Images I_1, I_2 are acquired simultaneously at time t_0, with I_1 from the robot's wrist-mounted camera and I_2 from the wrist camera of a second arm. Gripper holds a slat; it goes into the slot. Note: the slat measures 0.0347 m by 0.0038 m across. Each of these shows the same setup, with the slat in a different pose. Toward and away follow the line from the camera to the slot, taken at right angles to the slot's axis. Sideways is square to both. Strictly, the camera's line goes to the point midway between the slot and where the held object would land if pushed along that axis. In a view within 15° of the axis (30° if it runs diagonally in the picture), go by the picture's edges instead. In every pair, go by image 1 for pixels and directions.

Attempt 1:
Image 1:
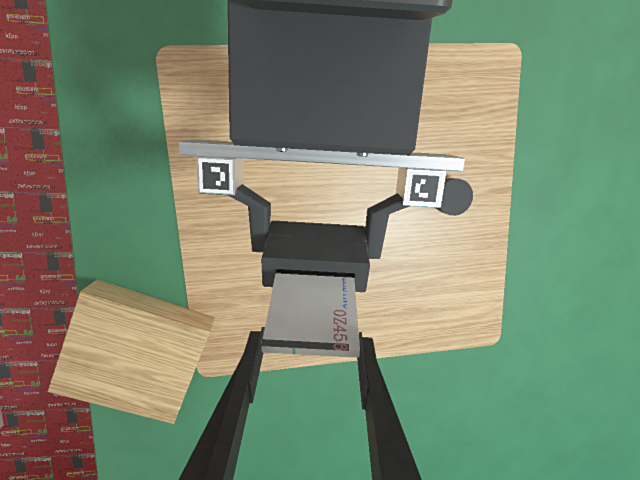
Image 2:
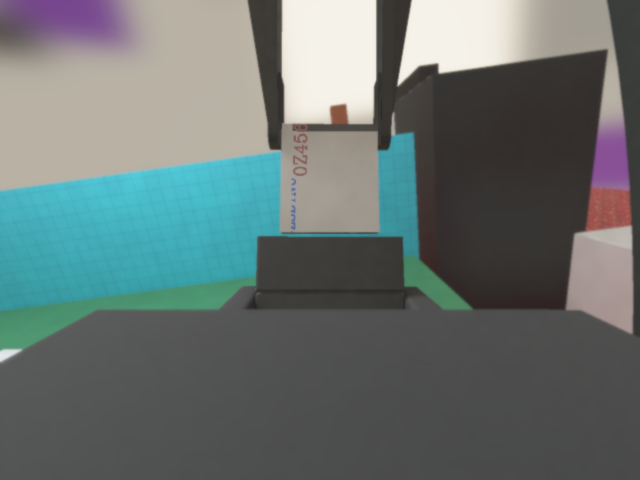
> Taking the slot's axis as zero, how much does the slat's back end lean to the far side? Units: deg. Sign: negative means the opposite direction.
0
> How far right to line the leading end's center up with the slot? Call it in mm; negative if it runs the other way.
0.0
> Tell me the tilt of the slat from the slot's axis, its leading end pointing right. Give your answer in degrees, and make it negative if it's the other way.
0
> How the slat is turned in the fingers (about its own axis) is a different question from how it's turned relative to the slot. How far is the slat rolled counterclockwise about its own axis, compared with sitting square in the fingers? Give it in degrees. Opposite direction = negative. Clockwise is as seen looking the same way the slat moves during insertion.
0
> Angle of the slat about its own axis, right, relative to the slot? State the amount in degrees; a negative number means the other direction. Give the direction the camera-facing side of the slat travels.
0
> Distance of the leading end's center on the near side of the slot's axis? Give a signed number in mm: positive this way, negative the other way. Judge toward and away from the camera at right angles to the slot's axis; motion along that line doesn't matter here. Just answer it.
0.0
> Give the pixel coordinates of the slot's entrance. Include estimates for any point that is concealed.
(315, 275)
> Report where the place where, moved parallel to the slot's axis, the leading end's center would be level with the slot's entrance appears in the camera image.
(315, 275)
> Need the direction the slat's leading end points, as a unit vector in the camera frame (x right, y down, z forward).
[0.03, -0.56, 0.83]

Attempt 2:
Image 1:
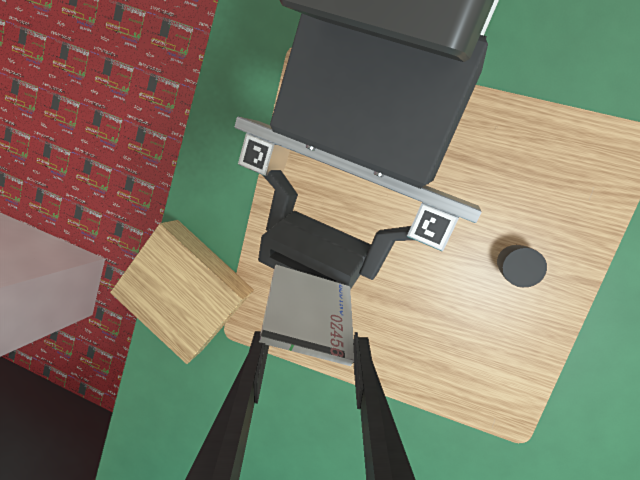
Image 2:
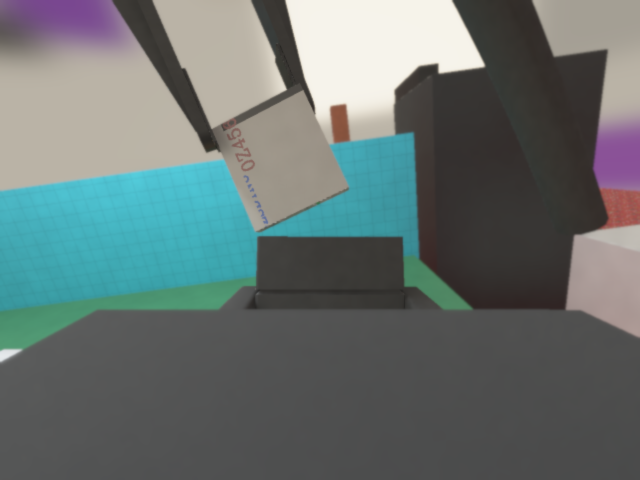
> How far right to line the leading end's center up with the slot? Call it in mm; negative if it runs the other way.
-6.7
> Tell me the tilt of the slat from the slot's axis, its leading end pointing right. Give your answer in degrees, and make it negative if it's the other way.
-22
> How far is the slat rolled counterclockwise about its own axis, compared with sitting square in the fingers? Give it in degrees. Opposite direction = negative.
-17
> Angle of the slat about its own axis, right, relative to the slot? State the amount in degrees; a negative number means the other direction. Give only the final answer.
8
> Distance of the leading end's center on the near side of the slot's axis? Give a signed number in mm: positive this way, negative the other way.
8.2
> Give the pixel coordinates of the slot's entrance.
(301, 268)
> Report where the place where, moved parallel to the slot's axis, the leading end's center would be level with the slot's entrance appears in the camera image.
(321, 268)
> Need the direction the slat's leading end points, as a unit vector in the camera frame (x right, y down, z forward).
[0.03, -0.56, 0.83]

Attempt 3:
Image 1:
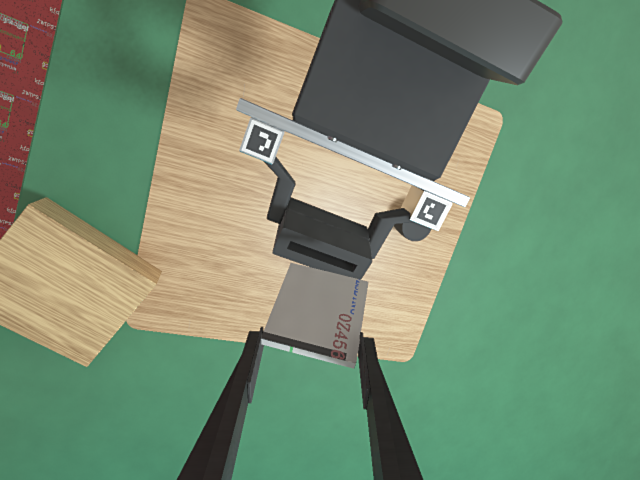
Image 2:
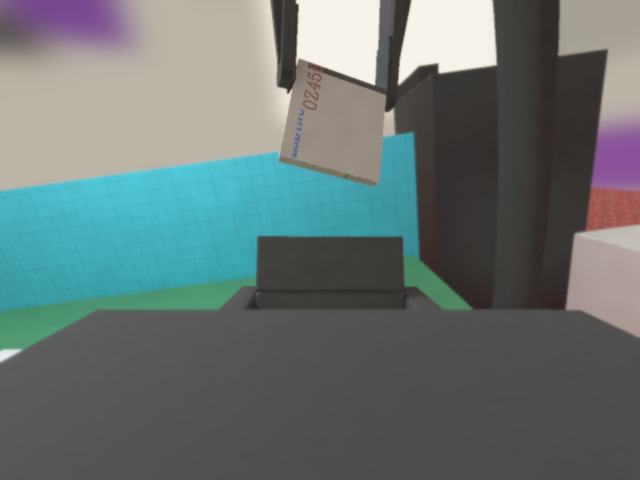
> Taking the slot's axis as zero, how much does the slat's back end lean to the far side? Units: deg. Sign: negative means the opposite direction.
6
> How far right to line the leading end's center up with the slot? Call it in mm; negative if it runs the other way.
-3.1
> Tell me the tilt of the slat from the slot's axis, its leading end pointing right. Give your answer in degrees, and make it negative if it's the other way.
10
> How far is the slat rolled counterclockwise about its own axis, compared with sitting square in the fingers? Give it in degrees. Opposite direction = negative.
-5
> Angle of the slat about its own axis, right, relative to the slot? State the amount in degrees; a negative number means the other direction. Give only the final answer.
-15
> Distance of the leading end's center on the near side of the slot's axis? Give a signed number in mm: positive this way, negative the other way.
6.8
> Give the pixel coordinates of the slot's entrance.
(322, 257)
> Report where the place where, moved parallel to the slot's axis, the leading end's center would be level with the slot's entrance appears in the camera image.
(329, 245)
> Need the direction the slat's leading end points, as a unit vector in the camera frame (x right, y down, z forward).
[0.21, -0.63, 0.75]

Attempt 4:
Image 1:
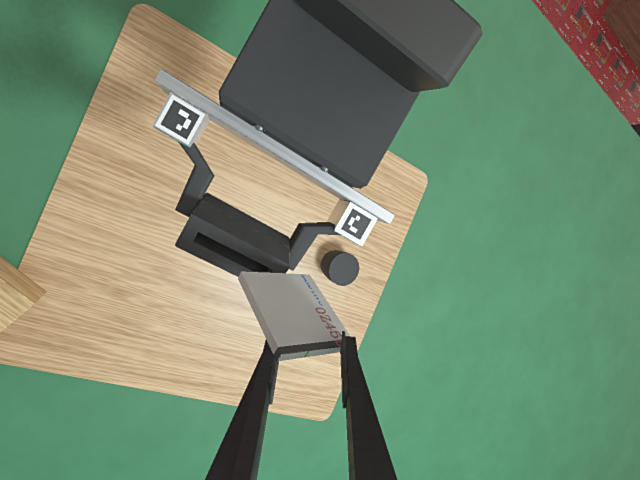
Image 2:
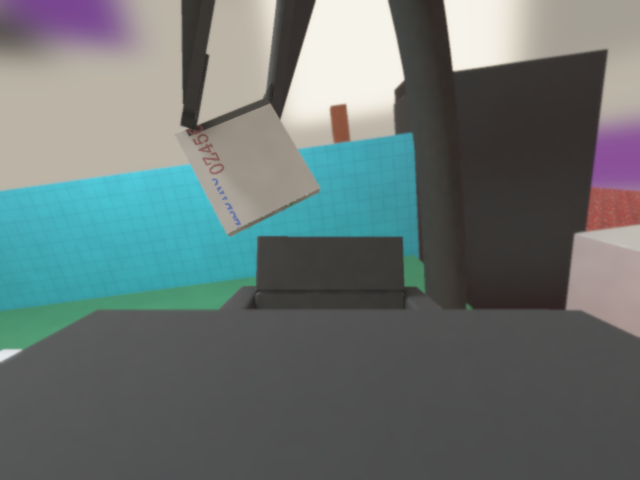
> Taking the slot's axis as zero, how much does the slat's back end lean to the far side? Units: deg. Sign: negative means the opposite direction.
14
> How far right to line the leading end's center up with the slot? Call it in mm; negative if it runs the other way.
-18.9
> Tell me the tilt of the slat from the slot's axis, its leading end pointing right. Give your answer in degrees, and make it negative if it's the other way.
-27
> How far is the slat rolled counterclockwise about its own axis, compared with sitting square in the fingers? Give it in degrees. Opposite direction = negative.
-28
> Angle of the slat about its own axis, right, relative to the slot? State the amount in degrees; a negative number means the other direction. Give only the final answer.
-7
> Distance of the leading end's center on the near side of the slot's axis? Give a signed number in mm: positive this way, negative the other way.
-2.1
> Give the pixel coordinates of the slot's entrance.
(234, 256)
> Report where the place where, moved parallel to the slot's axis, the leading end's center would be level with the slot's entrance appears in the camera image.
(276, 266)
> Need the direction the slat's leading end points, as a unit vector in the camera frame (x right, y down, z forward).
[-0.46, -0.62, 0.63]

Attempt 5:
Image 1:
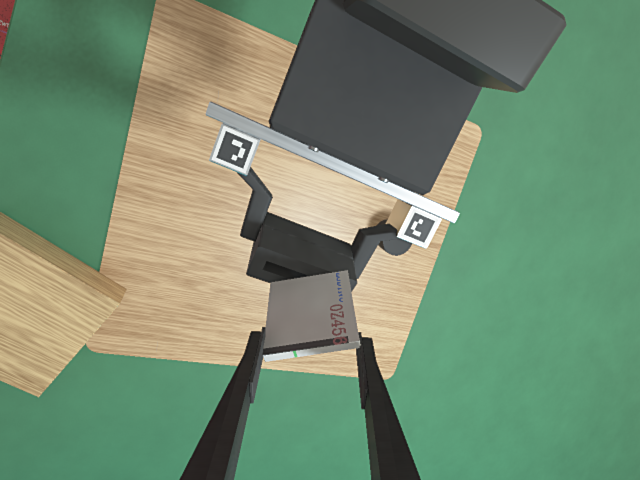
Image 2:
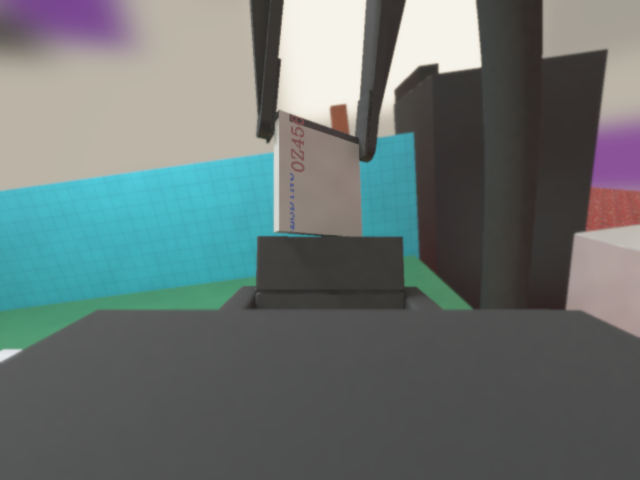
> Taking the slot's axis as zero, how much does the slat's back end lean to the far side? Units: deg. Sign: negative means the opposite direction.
1
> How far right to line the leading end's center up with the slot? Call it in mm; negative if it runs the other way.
-3.2
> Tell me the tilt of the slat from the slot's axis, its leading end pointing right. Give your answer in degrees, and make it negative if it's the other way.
-1
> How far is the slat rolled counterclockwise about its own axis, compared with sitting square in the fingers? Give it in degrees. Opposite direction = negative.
13
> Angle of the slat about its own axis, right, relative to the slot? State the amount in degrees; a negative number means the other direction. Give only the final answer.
-35
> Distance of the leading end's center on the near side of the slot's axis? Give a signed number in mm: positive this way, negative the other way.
0.4
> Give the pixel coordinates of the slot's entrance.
(302, 278)
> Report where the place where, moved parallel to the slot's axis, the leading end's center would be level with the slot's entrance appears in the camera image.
(309, 277)
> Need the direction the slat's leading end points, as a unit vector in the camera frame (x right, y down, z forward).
[-0.04, -0.55, 0.83]
